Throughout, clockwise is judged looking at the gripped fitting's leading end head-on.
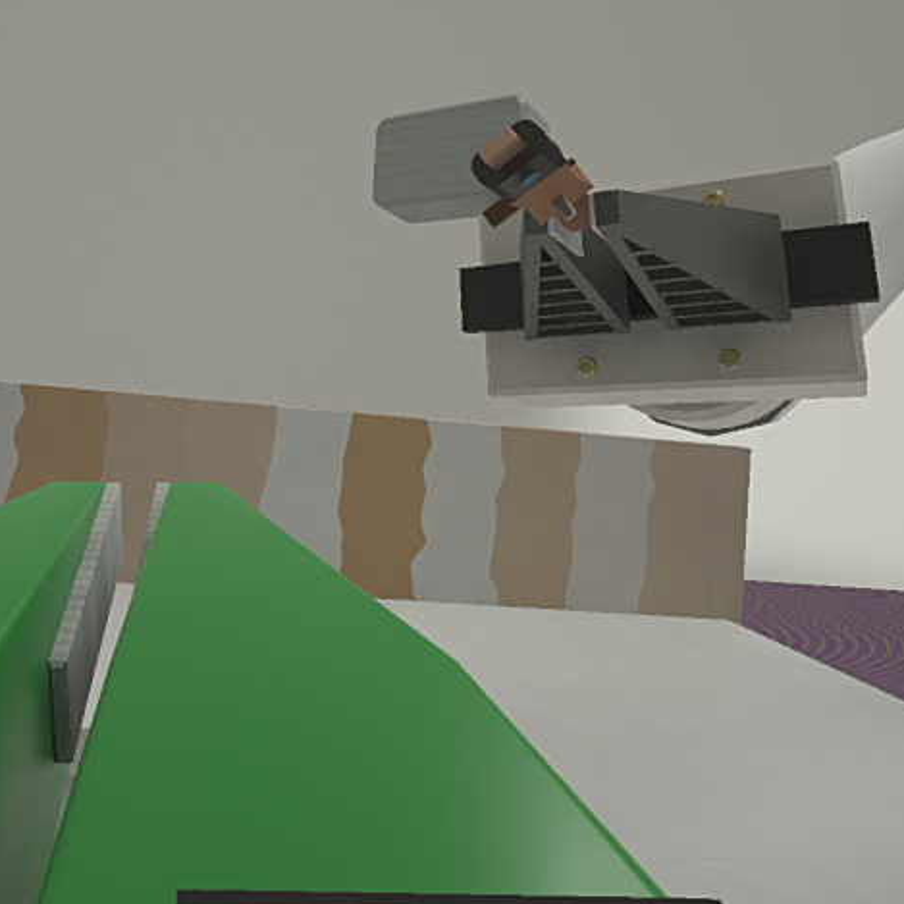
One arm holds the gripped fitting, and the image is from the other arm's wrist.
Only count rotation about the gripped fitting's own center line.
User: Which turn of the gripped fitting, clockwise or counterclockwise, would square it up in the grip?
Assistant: Clockwise

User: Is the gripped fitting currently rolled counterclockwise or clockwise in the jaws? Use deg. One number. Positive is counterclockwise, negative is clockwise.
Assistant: 30
